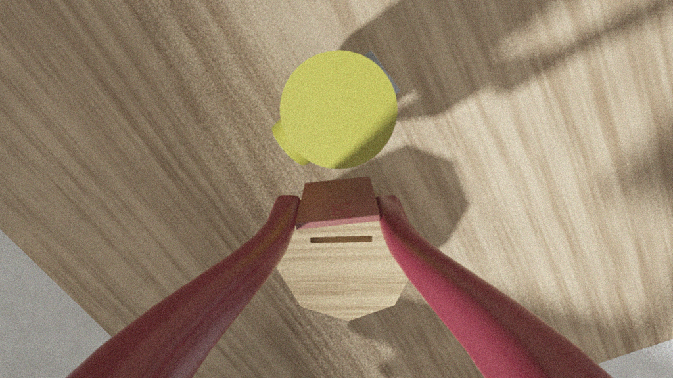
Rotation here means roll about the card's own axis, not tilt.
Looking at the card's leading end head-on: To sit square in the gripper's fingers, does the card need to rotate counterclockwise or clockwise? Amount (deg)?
Counterclockwise, 7°
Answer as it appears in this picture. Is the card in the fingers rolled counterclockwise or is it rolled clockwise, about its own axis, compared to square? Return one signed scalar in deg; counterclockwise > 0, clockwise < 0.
7
